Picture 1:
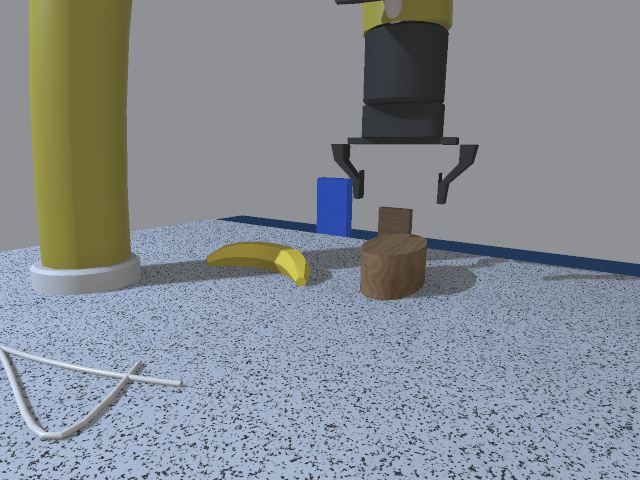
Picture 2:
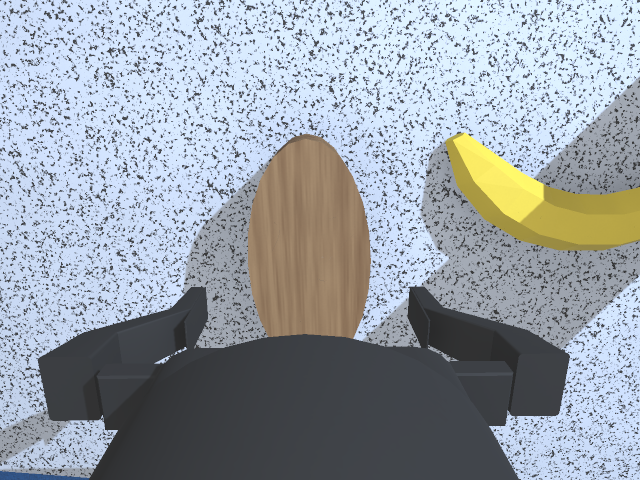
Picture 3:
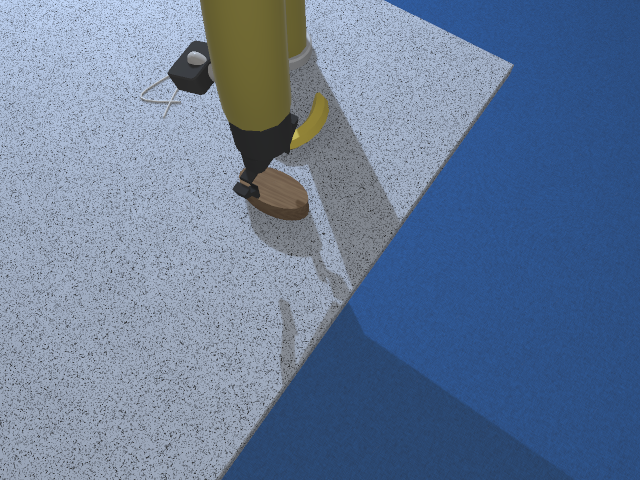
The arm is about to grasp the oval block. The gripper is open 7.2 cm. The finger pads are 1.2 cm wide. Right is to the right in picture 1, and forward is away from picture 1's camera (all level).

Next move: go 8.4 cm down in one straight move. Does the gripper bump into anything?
Yes.
